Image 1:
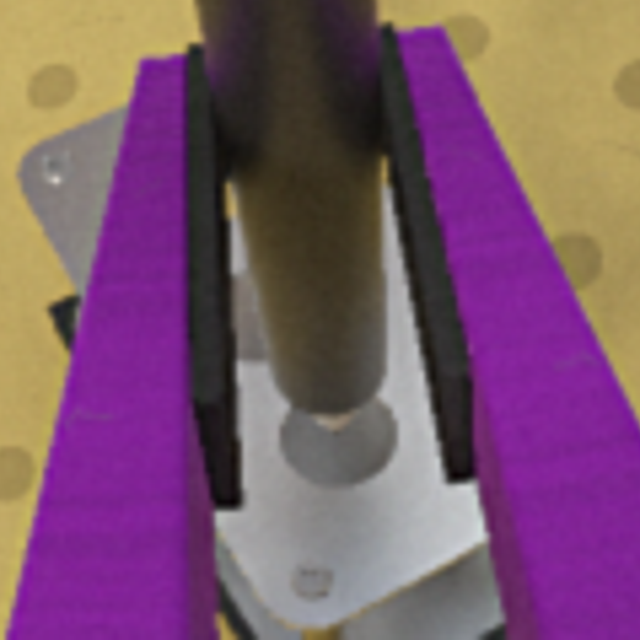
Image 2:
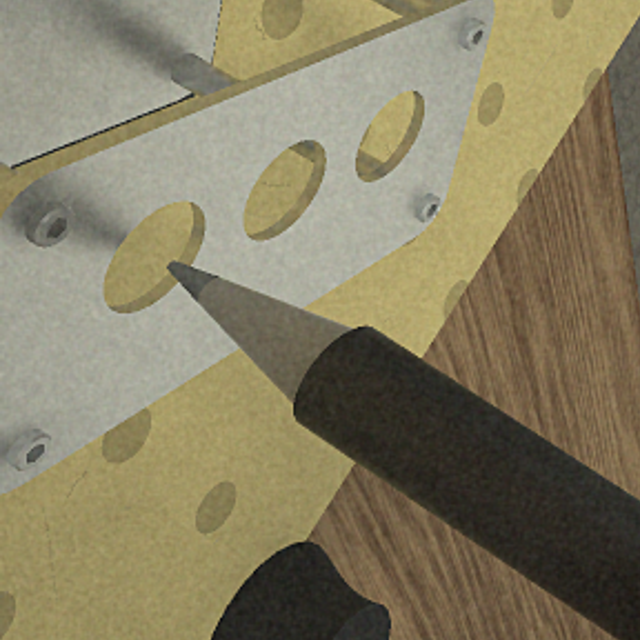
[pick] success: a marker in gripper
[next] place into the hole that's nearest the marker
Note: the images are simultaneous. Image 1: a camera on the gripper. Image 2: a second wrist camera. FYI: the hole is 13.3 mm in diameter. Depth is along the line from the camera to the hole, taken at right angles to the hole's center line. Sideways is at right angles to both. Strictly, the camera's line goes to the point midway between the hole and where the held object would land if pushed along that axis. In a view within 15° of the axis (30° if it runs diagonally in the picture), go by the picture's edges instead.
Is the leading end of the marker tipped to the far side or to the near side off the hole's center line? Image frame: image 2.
far side
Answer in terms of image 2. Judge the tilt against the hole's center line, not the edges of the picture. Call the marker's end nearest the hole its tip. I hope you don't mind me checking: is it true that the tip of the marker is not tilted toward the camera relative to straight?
Yes
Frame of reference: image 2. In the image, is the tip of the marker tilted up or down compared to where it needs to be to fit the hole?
up
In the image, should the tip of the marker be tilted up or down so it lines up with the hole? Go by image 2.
down
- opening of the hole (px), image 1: (339, 435)
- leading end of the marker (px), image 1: (336, 430)
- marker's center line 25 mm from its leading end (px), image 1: (327, 355)
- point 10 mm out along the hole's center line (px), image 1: (334, 400)
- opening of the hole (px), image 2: (156, 257)
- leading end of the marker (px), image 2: (171, 265)
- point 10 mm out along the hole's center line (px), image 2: (234, 304)
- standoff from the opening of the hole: 2.0 mm
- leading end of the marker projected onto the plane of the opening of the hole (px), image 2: (155, 255)
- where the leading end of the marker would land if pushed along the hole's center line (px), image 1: (337, 436)
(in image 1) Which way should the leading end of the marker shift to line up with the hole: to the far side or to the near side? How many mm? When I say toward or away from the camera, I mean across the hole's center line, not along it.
0.2 mm to the far side
